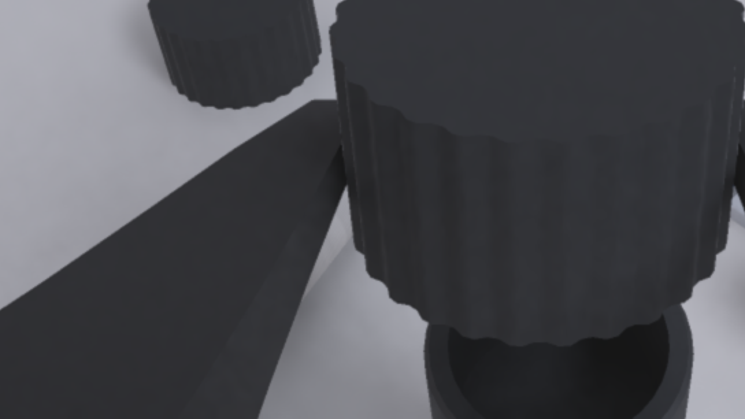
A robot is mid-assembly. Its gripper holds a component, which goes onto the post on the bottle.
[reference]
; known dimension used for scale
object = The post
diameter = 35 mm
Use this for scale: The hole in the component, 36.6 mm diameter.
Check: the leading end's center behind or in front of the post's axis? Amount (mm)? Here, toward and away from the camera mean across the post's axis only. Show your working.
Leading end at [540, 203], post at [558, 339]
Gap along the axis ≈ 27.4 mm
Pushed straight on, it lands at [543, 341]
Its miss has a component of 2.6 px toward the viewer
Scale that way ≈ 6.73 px/mm
Offset = 2.6 / 6.73 = 0.4 mm
=> In front, 0.4 mm
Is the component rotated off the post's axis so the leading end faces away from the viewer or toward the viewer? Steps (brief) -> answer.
If it were straight, the component would be seen about 40° from end-on
It's seen about 50° from end-on
Its back end leans 50 - 40 = 10° away from the viewer, so its leading end points toward the viewer
=> Toward
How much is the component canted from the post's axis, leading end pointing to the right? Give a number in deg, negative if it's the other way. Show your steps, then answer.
Leading end at [540, 203]
20 mm back along its center line: [540, 54]
If it were straight, that would be at [538, 74]
The difference has a component of 2.0 px to the right
At about 9.77 px/mm, that's 2.0 / 9.77 = 0.2 mm
Its back end leans asin(0.2 / 20) = 1° that way, so its leading end points to the left
=> -1
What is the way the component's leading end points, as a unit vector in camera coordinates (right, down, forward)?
[0.00, 0.86, 0.51]
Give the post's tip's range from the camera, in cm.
14.8 cm
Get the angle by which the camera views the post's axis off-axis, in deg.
33°
